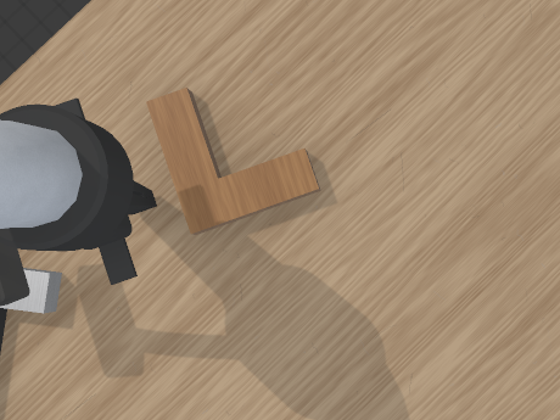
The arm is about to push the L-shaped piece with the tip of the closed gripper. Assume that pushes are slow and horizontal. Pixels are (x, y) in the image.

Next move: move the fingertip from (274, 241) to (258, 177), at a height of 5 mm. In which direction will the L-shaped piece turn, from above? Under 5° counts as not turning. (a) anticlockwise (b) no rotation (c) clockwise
a

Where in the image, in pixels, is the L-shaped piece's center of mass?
(222, 170)

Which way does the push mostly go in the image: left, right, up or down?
up
